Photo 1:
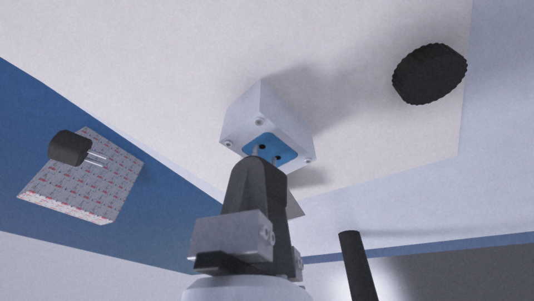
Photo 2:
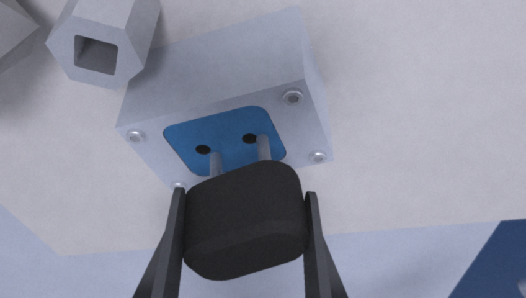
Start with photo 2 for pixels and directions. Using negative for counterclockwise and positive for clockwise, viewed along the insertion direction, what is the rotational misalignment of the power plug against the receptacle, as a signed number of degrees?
-4°

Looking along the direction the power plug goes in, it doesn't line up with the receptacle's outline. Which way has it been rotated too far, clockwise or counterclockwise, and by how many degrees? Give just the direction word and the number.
counterclockwise 4

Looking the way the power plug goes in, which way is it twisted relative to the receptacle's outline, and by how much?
Counterclockwise, 4°

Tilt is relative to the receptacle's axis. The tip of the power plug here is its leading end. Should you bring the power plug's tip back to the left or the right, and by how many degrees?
The right, 6°

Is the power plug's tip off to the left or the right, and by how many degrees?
The left, 6°

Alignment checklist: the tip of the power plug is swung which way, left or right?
left

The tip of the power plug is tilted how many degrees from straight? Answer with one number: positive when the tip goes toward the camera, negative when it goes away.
-3°

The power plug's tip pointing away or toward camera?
away

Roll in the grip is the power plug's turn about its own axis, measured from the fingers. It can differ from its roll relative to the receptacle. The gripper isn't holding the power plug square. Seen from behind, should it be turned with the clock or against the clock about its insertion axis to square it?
It should be turned with the clock.

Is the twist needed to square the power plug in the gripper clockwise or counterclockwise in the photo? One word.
clockwise

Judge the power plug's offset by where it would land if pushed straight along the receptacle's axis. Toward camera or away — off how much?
2.6 mm toward the camera.

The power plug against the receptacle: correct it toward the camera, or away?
away

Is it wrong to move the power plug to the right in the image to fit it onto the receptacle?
Yes

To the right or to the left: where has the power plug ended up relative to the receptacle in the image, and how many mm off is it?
To the right, 4.6 mm
